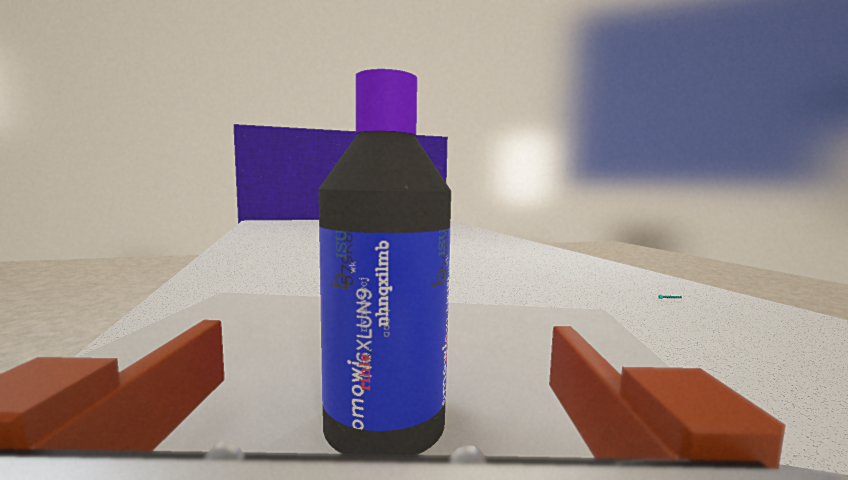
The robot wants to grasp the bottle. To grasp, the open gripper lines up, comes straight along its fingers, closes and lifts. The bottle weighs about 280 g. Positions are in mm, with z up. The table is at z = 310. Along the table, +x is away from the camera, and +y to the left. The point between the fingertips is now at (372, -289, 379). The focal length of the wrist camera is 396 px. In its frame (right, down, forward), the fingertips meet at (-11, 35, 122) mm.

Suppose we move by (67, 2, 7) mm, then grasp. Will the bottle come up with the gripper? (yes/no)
yes

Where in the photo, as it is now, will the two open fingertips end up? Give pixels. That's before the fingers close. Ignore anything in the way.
(290, 276) and (501, 280)

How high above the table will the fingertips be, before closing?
76 mm

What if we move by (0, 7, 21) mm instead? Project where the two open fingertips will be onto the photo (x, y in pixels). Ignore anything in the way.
(198, 283) and (530, 289)

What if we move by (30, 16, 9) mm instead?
(220, 294) and (483, 298)
